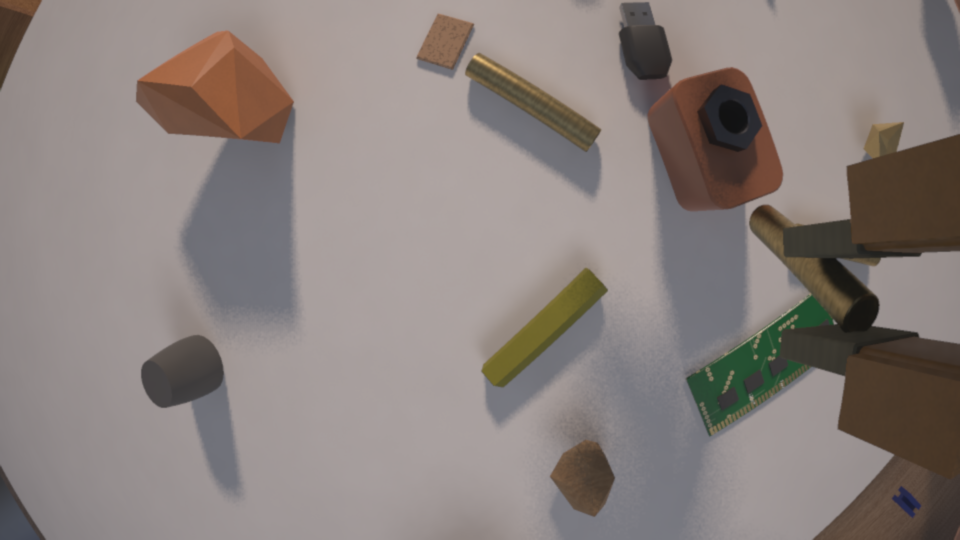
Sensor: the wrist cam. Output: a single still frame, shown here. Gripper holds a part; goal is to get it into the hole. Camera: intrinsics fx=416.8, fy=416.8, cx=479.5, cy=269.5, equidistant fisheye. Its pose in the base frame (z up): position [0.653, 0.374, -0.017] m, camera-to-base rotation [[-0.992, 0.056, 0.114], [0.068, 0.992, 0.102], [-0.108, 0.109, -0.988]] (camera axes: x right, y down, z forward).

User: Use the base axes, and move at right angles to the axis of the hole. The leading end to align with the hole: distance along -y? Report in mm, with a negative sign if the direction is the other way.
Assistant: 33
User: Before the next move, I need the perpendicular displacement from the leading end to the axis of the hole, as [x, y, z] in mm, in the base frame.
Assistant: [5.4, -32.9, 0.0]
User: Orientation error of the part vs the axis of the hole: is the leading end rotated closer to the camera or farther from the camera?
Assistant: farther
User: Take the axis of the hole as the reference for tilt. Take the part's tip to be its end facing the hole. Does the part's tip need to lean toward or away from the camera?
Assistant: It needs to lean toward the camera.
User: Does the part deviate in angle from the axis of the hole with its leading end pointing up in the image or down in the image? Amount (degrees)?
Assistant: up, 19°
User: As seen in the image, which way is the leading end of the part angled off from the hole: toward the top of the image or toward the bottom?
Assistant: top
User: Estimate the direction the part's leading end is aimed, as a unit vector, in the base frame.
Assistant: [-0.09, -0.35, -0.93]
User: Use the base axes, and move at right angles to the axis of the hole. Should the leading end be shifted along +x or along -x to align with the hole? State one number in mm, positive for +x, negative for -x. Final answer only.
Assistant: 5
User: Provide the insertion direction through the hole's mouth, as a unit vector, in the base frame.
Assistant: [0.00, 0.00, -1.00]
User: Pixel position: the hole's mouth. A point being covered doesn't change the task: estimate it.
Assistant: (734, 116)
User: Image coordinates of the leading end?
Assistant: (763, 220)
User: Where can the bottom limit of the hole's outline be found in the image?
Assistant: (739, 132)
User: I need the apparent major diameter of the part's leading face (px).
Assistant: 33 px
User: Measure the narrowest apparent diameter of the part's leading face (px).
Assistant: 27 px
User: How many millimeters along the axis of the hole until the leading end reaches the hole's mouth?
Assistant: 3 mm
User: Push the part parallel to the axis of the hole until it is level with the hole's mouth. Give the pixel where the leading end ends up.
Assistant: (758, 220)
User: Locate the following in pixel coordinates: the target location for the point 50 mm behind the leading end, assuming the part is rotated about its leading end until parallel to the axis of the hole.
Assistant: (879, 222)
